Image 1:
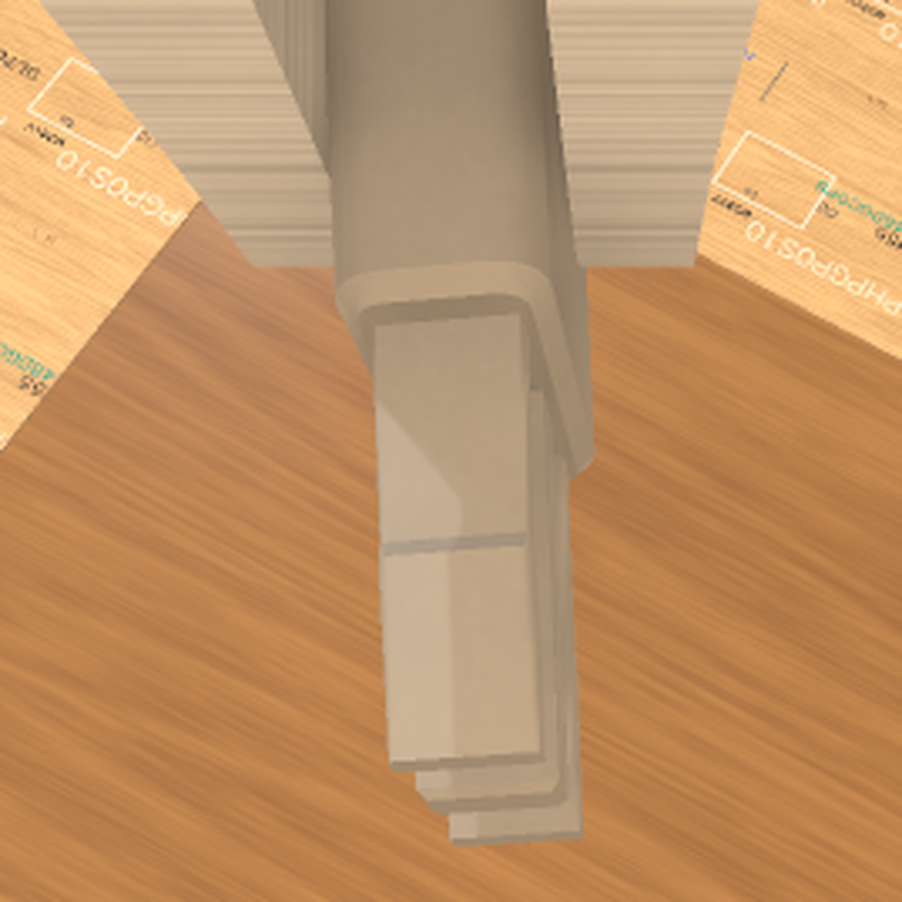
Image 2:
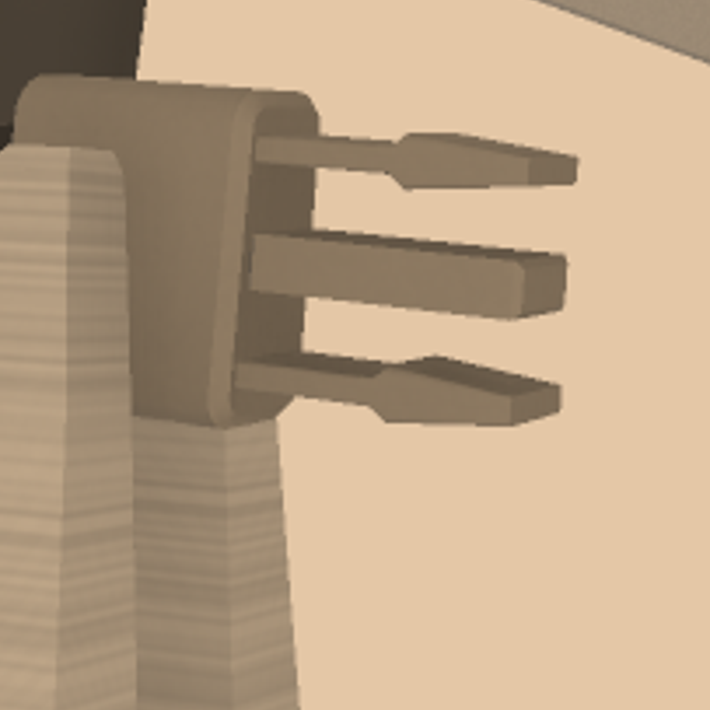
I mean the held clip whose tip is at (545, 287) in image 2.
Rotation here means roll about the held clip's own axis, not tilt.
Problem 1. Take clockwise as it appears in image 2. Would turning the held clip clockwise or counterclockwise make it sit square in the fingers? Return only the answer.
Clockwise
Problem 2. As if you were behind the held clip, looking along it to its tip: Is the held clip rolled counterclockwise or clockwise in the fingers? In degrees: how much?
Clockwise, 5°
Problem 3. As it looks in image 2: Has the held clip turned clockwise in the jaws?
No
